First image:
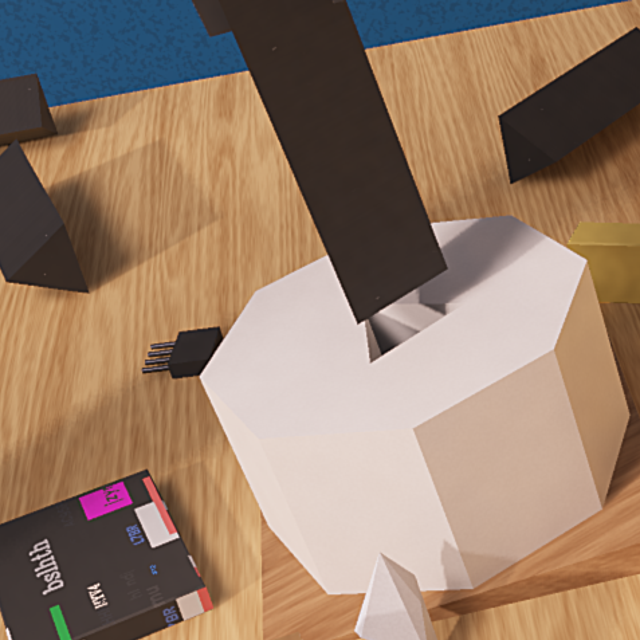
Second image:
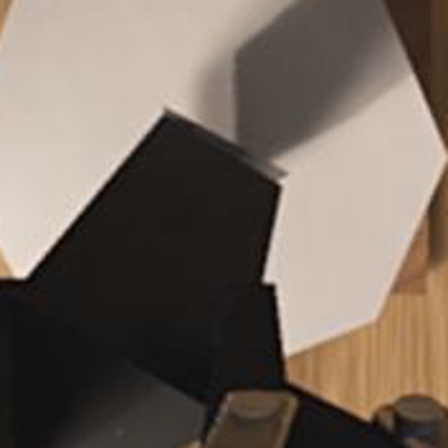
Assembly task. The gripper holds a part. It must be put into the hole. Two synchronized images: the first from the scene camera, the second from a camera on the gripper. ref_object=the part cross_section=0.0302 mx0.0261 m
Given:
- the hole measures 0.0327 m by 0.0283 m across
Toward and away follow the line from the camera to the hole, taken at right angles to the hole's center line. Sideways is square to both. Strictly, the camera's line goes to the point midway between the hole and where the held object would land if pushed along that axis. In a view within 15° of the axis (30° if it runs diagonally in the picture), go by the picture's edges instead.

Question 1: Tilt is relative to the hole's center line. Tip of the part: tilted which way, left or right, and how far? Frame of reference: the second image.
2.1° to the right

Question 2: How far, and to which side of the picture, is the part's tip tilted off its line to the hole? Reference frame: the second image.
2.1° to the right

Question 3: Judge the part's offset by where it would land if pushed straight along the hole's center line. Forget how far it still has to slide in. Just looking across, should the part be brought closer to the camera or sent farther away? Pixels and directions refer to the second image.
farther away

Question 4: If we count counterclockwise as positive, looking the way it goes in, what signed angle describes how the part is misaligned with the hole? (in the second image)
-2.1°

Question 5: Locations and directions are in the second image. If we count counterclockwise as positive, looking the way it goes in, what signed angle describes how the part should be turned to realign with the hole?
2.1°

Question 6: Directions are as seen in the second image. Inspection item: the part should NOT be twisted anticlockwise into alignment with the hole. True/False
False
